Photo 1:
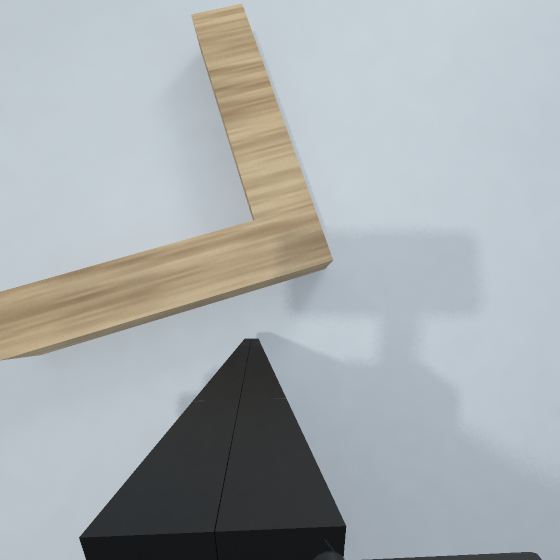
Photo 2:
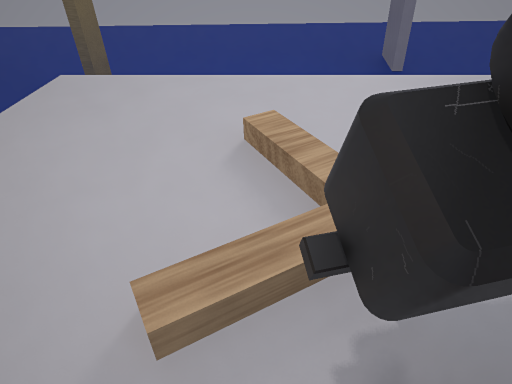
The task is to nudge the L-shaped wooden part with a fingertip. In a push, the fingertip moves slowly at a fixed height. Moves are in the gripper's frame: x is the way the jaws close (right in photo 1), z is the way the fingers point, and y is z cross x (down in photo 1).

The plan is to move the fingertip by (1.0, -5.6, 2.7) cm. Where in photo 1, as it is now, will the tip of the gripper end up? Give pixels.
(271, 221)

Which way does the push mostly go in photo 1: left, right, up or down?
up

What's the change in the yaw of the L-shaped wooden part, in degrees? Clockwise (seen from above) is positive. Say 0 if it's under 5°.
-14

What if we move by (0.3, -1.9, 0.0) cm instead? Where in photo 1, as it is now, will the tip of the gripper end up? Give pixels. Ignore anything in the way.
(258, 312)

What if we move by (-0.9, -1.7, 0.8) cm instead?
(233, 310)
